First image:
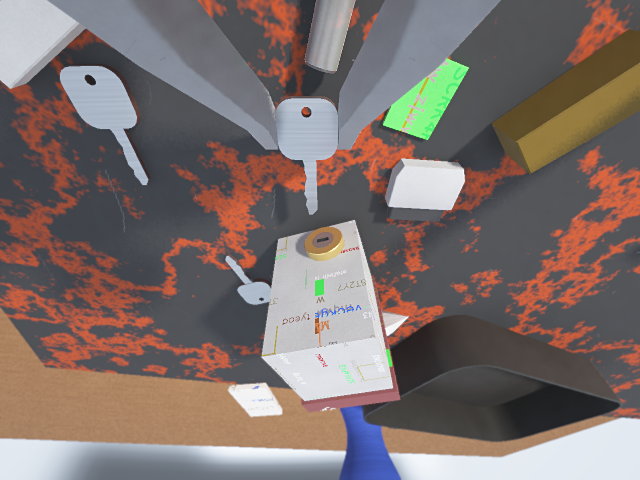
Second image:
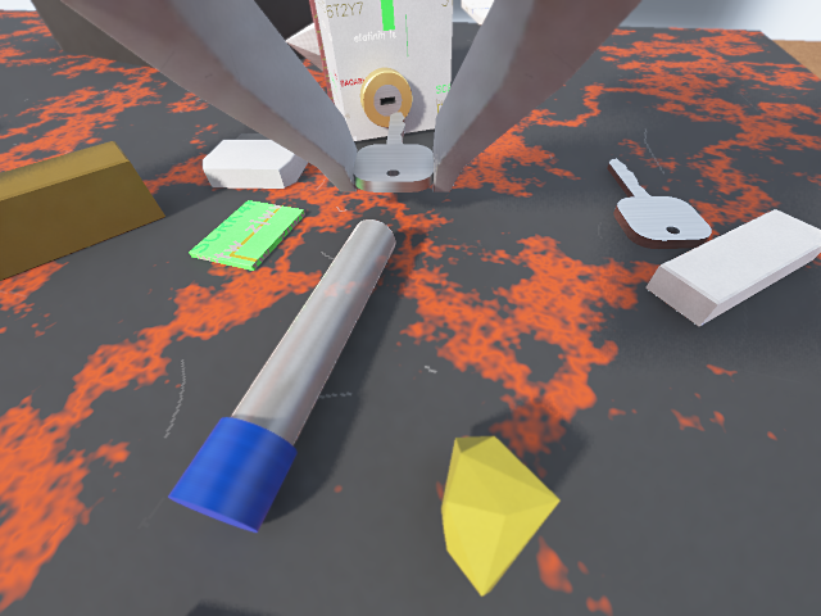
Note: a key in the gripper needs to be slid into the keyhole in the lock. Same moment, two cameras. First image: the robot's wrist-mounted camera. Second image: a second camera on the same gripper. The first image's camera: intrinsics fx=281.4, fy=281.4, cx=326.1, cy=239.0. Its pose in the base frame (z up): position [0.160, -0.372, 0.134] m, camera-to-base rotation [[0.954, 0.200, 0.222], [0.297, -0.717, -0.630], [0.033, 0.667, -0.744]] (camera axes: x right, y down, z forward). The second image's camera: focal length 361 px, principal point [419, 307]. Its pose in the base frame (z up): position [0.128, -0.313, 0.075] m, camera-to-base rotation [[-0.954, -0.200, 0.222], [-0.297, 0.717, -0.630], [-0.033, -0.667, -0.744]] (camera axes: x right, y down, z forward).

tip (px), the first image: [311, 212]
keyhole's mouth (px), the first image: [322, 239]
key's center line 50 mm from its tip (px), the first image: [306, 108]
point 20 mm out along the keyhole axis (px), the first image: [311, 211]
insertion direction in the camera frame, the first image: [0.28, 0.71, 0.65]
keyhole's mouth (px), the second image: [387, 100]
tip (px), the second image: [399, 115]
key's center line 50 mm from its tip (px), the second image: [393, 180]
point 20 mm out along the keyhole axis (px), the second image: [399, 118]
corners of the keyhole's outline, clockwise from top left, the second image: [379, 98], [395, 96], [395, 103], [380, 105]
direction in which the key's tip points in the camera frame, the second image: [0.00, -0.74, 0.67]
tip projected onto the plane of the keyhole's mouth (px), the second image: [387, 98]
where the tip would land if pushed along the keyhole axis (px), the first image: [322, 240]

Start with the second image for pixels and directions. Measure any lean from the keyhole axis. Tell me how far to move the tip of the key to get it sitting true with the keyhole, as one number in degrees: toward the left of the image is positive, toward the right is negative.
16.4°

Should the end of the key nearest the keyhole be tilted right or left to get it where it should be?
left

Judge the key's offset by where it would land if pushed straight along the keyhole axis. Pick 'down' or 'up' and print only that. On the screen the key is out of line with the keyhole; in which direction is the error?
up

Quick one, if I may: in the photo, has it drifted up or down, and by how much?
Up, 1.0 mm
